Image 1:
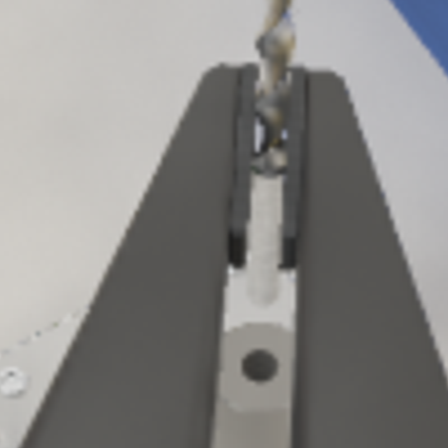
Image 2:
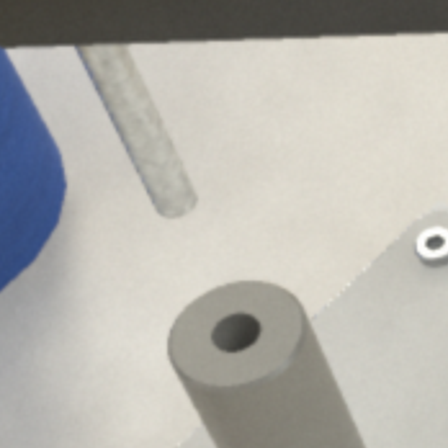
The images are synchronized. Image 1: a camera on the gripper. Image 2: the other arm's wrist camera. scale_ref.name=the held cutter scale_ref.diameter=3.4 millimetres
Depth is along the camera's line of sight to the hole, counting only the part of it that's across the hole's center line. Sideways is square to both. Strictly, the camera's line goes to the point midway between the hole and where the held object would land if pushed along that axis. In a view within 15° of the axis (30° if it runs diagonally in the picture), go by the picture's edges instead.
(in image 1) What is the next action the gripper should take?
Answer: It's lined up and straight, so slide it straight in.
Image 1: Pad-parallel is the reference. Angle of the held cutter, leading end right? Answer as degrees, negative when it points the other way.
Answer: 0
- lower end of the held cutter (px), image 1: (263, 294)
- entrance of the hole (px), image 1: (259, 366)
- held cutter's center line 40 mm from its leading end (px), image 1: (274, 44)
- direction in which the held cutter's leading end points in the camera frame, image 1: [-0.01, 0.73, 0.68]
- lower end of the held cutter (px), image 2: (177, 204)
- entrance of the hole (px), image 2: (236, 332)
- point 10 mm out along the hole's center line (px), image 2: (199, 258)
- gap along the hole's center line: 16.5 mm
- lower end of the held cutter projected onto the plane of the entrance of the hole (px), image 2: (240, 331)
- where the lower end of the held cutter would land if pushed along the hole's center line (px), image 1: (259, 368)
